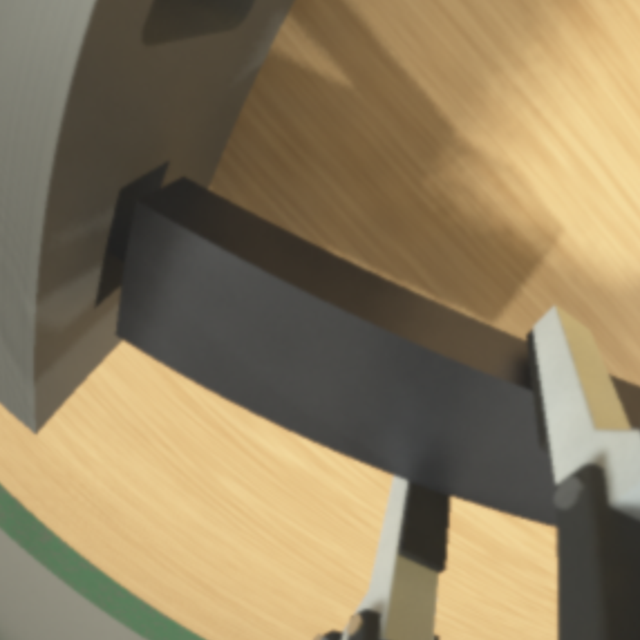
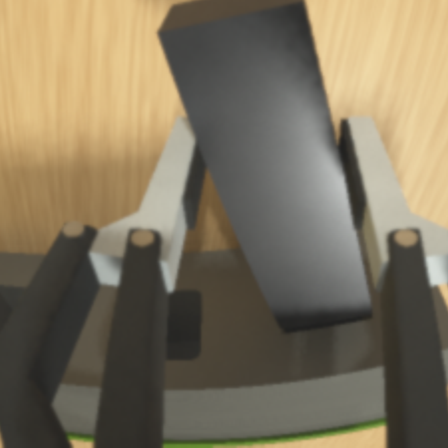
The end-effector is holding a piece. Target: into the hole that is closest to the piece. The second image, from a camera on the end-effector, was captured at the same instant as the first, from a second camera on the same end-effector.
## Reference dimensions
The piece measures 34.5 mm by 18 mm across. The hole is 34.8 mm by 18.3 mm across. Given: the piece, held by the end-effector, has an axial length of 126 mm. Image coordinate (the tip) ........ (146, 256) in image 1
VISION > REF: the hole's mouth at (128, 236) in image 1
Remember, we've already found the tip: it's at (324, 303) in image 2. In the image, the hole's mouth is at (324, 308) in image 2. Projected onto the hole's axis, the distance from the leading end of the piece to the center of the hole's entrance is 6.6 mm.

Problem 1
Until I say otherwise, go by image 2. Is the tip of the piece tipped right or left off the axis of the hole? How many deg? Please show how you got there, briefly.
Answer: Tip at (324, 303)
50 mm back along its center line: (297, 222)
If it were straight, that would be at (316, 219)
The difference has a component of 18.6 px left
At about 3.2 px/mm, that's 18.6 / 3.2 = 5.8 mm
Its rear end leans asin(5.8 / 50) = 7° that way, so its tip points right
Final answer: Right, 7 degrees
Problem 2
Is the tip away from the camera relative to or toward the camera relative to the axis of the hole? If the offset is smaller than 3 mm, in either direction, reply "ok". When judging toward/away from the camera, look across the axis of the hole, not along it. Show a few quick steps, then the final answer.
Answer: Image 2: tip at (324, 303), hole at (324, 308)
Image 1: tip at (146, 256), hole at (128, 236)
Let g be the gap along the axis, d the offset away from image 2's camera, and s the offset to the right in image 2
s ≈ 0.2 mm
In image 2 it looks 2.1 mm out along the axis: 0.54 g + 0.84 d = 2.1
In image 1 it looks 5.8 mm out along the axis: 0.93 g + 0.28 d + 0.23 s = 5.8
Solving: g = 6.7 mm, d = -1.8 mm
Final answer: ok
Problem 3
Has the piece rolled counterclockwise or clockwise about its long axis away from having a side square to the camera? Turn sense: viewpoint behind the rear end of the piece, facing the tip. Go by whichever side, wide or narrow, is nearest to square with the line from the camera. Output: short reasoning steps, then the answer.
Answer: Across its tip, its midline runs from (279, 310) to (369, 295)
Square to the camera, that would run from (280, 316) to (367, 289)
So it's rolled about 10° clockwise
Final answer: Clockwise
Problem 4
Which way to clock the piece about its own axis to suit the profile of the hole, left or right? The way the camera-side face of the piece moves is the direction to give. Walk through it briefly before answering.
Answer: Across its tip, its midline runs from (279, 310) to (369, 295)
Matched to the hole, that would run from (279, 313) to (368, 292)
So it's rolled about 5° left
Final answer: Right
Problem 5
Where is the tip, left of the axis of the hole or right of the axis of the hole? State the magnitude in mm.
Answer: Right, 0.2 mm
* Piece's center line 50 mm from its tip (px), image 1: (349, 363)
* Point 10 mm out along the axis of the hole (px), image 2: (323, 295)
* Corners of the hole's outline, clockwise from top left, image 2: (277, 297), (363, 283), (373, 318), (282, 334)
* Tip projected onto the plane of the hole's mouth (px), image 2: (325, 312)
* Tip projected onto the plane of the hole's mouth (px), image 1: (124, 240)
